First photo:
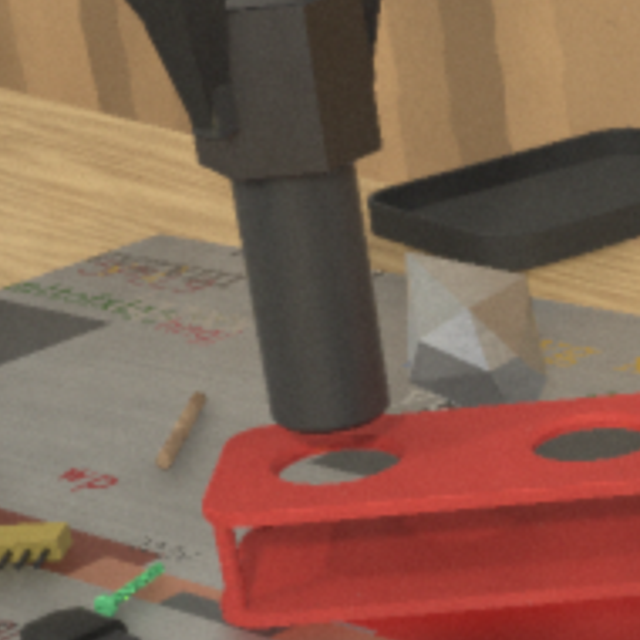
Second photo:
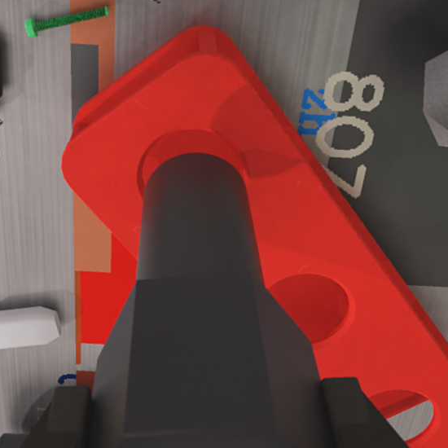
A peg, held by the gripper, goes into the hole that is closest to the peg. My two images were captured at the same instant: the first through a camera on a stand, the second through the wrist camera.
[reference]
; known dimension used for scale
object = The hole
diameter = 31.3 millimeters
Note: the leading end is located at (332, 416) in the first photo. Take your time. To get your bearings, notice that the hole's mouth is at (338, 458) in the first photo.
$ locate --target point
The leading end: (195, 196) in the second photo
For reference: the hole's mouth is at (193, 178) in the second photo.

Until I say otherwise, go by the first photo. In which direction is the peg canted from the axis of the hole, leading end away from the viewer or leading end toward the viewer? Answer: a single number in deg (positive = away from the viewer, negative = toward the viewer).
0

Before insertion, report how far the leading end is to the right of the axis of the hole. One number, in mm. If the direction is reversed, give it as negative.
0

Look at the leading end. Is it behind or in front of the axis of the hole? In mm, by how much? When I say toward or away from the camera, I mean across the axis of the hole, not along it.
0 mm

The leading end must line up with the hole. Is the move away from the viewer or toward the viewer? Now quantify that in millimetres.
0 mm
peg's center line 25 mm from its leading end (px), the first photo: (316, 319)
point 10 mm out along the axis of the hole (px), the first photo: (332, 421)
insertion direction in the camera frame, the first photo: [0.08, 0.88, 0.48]
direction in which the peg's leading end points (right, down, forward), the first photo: [0.08, 0.88, 0.48]
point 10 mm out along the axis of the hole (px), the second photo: (193, 194)
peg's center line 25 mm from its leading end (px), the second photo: (197, 243)
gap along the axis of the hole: 11 mm
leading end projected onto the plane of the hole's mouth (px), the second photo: (194, 178)
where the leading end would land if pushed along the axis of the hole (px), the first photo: (338, 458)
